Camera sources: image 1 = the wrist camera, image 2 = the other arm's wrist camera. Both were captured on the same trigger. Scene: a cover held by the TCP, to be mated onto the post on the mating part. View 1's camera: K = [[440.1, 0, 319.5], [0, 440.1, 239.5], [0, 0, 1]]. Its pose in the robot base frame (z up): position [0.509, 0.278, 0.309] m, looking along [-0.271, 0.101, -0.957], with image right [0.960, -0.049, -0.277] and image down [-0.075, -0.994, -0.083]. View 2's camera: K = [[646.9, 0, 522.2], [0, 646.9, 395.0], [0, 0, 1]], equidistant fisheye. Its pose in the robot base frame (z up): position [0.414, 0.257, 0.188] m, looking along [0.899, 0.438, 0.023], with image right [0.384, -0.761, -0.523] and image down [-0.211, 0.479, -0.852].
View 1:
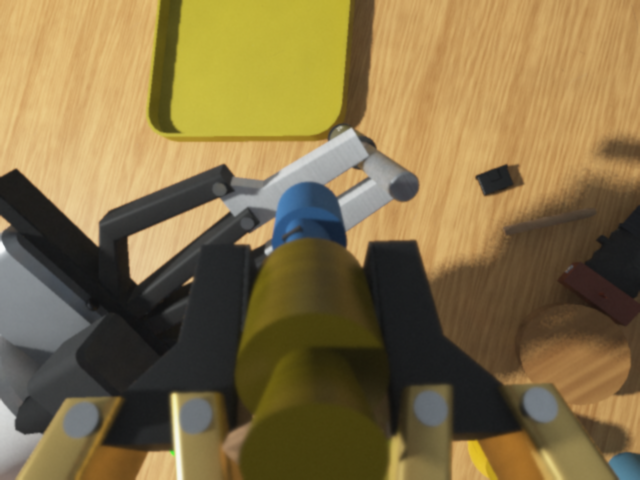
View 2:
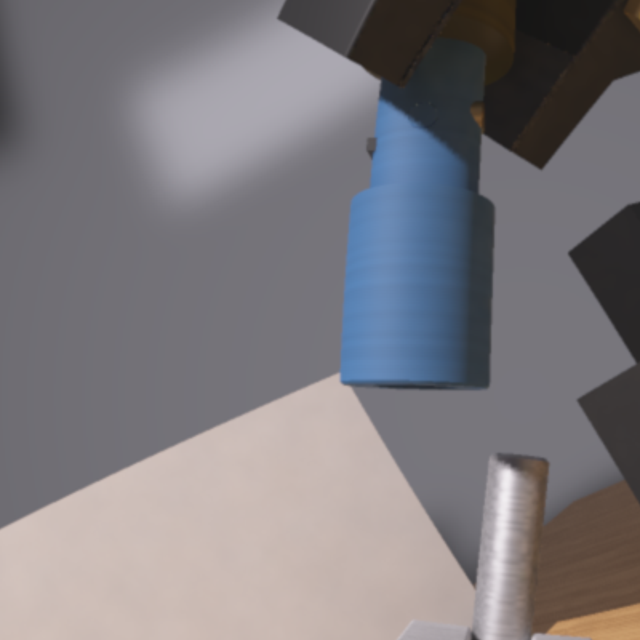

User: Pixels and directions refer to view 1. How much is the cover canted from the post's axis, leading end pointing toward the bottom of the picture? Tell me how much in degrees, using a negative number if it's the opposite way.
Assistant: 0
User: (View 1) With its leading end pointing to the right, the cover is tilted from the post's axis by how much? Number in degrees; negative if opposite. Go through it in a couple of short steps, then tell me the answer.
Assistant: Leading end at (308, 211)
50 mm back along its center line: (311, 312)
If it were straight, that would be at (354, 309)
The difference has a component of 43.2 px to the left
At about 5.97 px/mm, that's 43.2 / 5.97 = 7.2 mm
Its back end leans asin(7.2 / 50) = 8° that way, so its leading end points to the right
=> +8
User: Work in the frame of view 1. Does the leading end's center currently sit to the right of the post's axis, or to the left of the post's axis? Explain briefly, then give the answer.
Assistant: Leading end at (308, 211), post at (405, 187)
Gap along the axis ≈ 4.9 mm
Pushed straight on, it lands at (306, 206)
Its miss has a component of 98.9 px to the left
Scale that way ≈ 3.44 px/mm
Offset = 98.9 / 3.44 = 28.8 mm
=> left
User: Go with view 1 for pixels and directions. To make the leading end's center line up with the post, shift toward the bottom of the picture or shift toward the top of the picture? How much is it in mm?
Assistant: up, 3.9 mm
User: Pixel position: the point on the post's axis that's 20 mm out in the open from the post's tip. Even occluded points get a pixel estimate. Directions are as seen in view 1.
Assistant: (434, 210)
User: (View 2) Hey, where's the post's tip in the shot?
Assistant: (519, 456)
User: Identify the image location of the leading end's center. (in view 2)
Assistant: (414, 387)
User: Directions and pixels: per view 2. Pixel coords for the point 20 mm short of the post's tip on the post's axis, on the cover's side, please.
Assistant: (532, 328)
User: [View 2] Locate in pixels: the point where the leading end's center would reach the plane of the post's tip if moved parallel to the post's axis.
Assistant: (409, 429)
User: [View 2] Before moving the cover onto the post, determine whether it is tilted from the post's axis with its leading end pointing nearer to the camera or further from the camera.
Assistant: further
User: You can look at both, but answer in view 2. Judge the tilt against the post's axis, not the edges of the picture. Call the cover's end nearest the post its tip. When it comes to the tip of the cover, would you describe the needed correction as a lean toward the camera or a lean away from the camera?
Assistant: Toward
